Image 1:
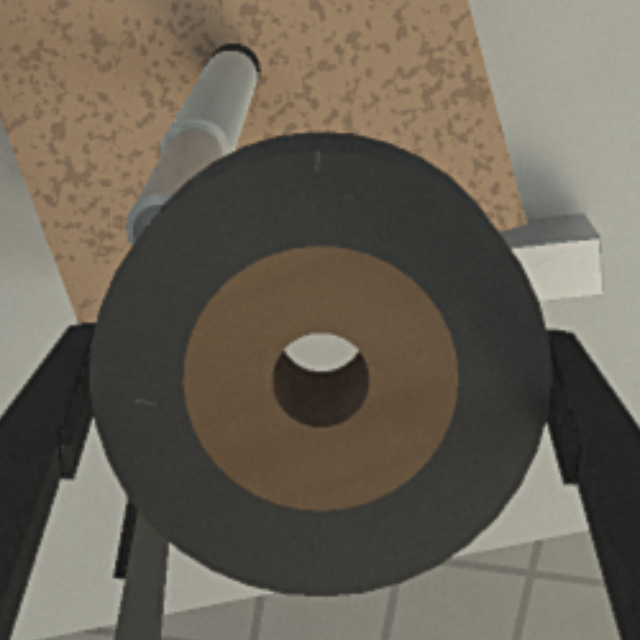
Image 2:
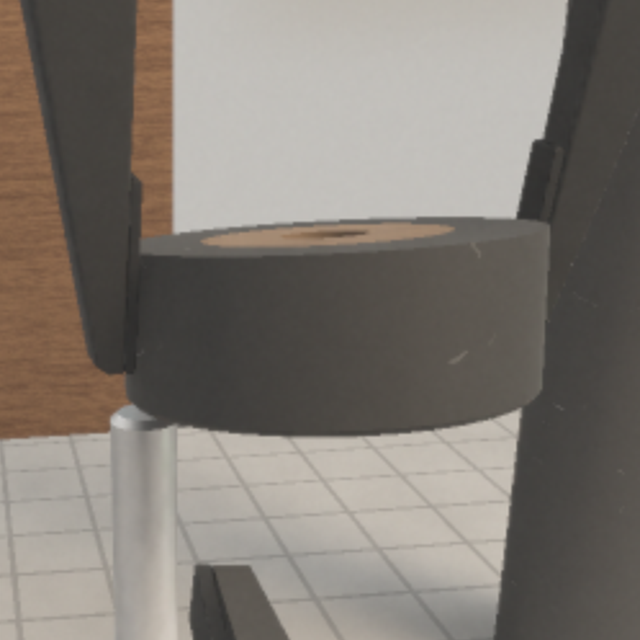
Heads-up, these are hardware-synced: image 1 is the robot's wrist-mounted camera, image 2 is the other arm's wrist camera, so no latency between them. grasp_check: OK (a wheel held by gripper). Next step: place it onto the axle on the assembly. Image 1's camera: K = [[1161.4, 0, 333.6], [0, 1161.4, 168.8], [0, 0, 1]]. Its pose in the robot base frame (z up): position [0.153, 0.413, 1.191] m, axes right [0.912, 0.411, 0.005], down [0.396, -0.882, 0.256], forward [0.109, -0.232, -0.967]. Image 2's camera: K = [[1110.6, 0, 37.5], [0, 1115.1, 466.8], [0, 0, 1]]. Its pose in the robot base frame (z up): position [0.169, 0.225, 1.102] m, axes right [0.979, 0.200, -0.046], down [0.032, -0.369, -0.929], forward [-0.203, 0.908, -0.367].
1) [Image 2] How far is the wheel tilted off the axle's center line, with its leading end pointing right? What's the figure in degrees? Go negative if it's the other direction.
2
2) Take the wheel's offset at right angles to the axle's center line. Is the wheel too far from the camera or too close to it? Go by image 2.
Too close to the camera, by 3.1 mm.
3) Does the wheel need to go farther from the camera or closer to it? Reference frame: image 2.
Farther from the camera, by 3.1 mm.
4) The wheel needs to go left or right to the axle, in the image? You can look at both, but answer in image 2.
Left
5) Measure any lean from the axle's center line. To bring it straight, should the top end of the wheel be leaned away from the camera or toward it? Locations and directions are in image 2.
Lean it 6 degrees toward the camera.
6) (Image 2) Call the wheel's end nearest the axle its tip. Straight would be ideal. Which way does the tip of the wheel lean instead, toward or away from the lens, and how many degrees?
Toward the lens, 6°
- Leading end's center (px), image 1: x=321, y=330
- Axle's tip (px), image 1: x=160, y=231
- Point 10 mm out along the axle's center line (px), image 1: x=148, y=257
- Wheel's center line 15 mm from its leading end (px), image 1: x=321, y=369
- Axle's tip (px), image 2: x=143, y=411
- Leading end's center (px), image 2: x=324, y=389
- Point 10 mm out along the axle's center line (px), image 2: x=142, y=338
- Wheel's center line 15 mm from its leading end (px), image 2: x=324, y=267
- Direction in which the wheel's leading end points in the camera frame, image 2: [0.07, 0.96, 0.26]
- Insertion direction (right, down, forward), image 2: [0.05, 0.93, 0.37]
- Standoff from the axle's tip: 0.42 cm
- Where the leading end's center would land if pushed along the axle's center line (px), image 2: x=322, y=421
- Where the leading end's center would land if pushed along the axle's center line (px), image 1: x=321, y=317
